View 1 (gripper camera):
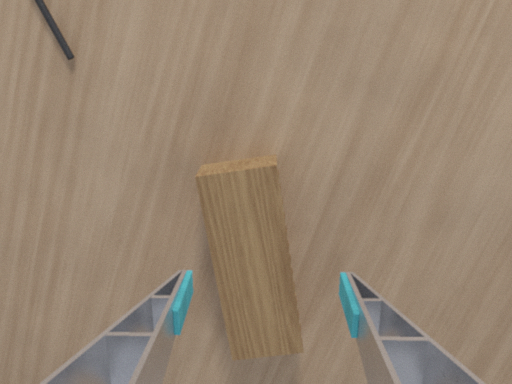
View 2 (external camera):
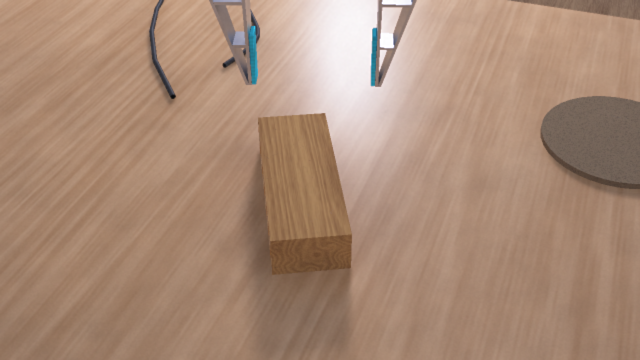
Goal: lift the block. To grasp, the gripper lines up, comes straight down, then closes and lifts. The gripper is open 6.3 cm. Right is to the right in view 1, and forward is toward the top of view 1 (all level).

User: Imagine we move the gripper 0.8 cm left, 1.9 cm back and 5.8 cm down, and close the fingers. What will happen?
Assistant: It's held firmly, and lifts cleanly.

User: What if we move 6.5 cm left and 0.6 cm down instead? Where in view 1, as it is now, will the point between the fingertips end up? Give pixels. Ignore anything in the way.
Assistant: [121, 273]

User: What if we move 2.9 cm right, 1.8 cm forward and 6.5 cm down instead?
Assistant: [318, 195]

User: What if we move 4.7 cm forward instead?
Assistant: [266, 176]

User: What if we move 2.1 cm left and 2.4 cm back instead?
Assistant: [217, 328]
